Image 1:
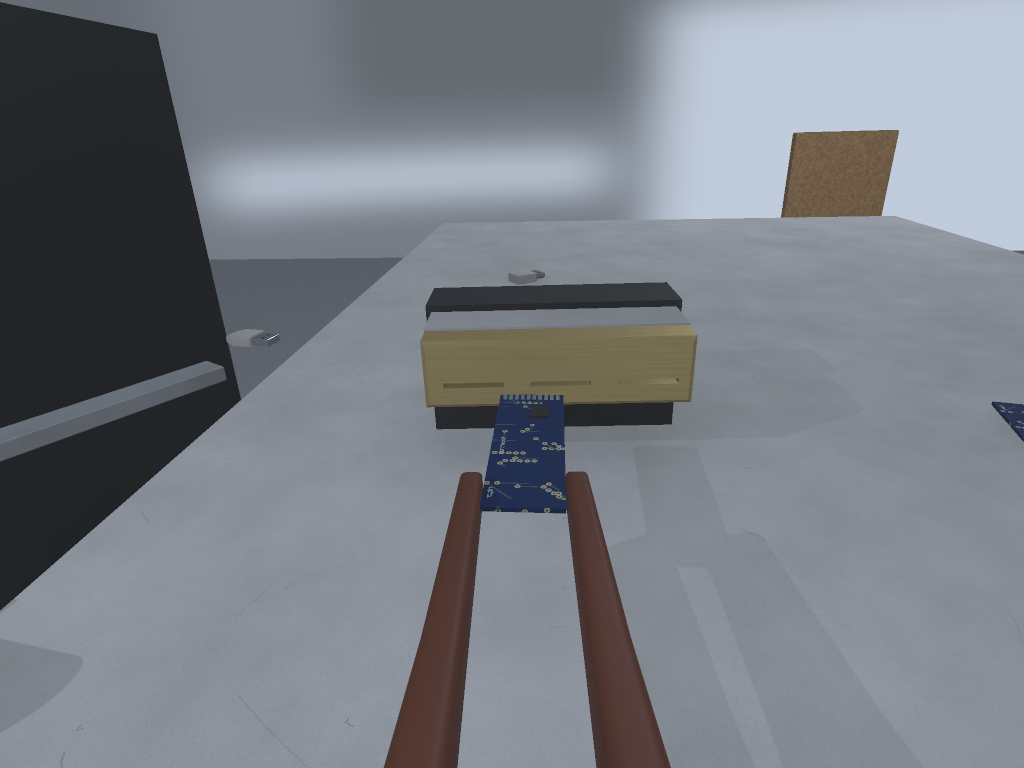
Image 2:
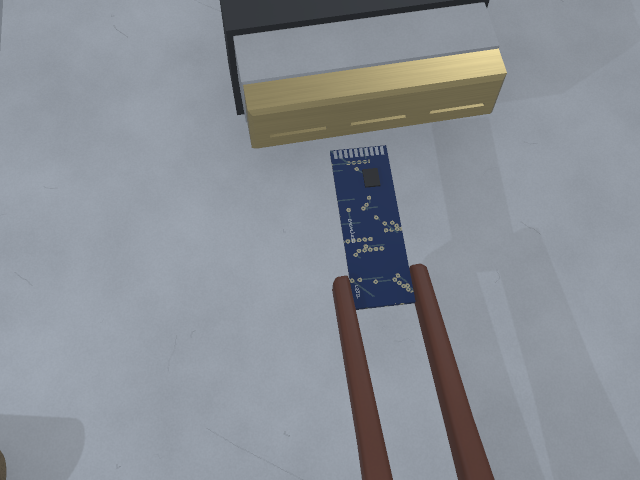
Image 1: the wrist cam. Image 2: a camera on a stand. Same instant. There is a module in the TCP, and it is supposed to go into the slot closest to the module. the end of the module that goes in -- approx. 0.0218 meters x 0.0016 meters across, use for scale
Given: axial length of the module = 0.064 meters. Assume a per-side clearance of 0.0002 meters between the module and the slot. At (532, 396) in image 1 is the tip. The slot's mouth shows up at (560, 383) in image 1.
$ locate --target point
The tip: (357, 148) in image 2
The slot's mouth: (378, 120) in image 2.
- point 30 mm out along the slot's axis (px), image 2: (395, 186)
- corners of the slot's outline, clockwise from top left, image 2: (350, 122), (406, 114), (405, 117), (350, 125)
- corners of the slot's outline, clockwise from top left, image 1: (530, 381), (591, 380), (591, 385), (530, 386)
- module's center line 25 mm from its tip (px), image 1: (529, 432)
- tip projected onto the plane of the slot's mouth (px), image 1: (531, 383)
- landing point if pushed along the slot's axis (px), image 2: (351, 123)
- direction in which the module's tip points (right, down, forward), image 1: [0.06, -0.42, 0.90]
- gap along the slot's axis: 1.2 cm
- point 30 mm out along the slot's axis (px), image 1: (566, 421)
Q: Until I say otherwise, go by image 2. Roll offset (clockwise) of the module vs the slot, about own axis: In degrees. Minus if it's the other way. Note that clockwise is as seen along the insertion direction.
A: 1
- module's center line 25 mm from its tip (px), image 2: (367, 207)
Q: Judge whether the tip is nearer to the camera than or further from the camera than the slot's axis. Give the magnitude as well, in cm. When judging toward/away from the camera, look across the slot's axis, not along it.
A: 0.3 cm nearer
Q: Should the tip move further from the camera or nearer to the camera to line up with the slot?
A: further
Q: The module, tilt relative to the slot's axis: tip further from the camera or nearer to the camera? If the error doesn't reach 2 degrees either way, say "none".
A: none
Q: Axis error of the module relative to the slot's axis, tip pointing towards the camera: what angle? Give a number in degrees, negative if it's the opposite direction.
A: 1
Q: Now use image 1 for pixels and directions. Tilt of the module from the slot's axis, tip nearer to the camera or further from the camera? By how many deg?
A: 1 degree nearer
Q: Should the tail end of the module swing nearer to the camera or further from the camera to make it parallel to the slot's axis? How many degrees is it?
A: 1 degree nearer
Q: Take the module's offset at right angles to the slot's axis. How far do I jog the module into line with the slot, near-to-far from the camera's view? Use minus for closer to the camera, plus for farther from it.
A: +1 mm
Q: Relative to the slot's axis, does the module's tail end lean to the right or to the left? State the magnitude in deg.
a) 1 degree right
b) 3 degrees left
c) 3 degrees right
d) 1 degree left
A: b
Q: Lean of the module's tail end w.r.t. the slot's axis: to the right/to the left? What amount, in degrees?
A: 3 degrees left
